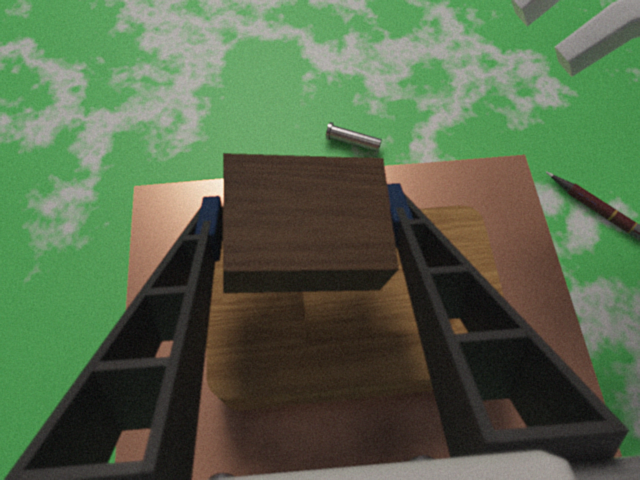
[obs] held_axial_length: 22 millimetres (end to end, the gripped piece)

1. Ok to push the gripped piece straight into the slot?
Not yet. Tilt the gripped piece's upper end 10 deg to the left, pivoting on its bottom. Move the gripped piece 28.3 mm to the right and 2.6 mm nearer to the camera. Then slide it straight in.
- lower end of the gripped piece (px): (300, 237)
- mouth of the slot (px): (371, 280)
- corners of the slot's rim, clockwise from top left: (298, 239), (430, 227), (451, 324), (306, 338)
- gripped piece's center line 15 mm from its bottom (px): (306, 219)
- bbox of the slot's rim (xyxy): [298, 227, 451, 338]
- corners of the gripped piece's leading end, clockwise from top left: (222, 185), (367, 188), (380, 290), (222, 293)
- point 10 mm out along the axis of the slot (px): (373, 271)
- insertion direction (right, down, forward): [0.00, 0.44, 0.90]
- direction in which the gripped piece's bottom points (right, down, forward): [-0.18, 0.39, 0.90]
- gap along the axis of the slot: 30.3 mm
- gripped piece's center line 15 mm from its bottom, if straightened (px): (298, 217)
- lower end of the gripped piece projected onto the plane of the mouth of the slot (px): (303, 269)
